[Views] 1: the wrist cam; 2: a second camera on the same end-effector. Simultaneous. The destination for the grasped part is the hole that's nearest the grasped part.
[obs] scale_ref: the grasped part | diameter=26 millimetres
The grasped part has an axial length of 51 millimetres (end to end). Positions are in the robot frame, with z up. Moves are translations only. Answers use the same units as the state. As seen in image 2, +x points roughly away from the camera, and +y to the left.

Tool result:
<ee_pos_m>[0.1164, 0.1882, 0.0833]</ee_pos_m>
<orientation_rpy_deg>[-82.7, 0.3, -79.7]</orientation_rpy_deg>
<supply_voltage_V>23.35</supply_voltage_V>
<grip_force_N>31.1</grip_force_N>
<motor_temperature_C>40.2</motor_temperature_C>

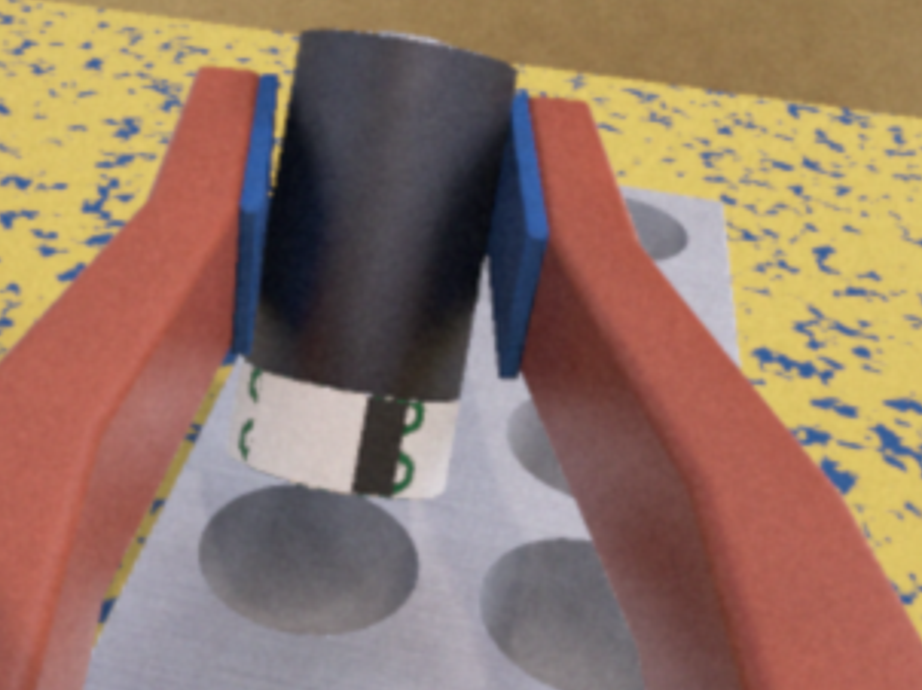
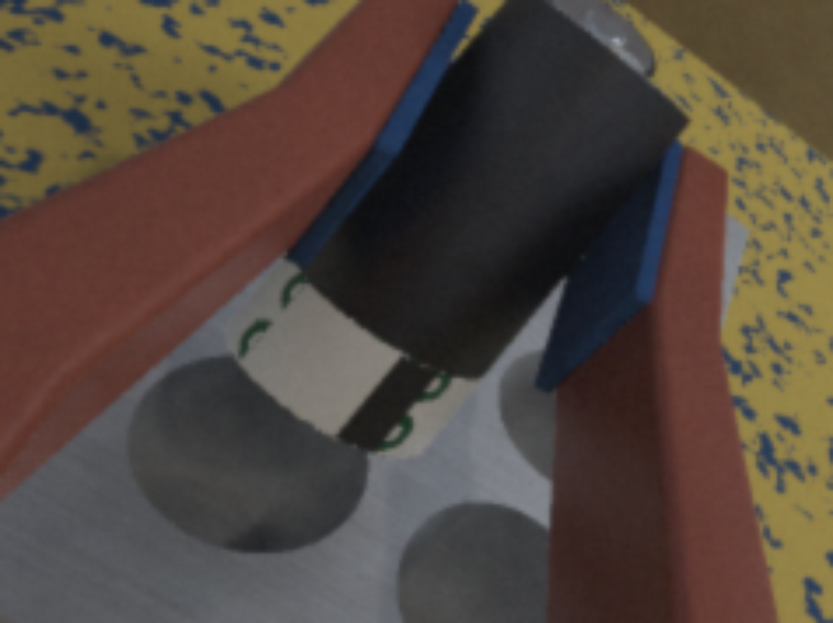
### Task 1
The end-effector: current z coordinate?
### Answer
0.0833 m
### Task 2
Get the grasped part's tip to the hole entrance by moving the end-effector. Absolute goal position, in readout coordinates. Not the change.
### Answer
[0.1155, 0.1900, 0.0708]
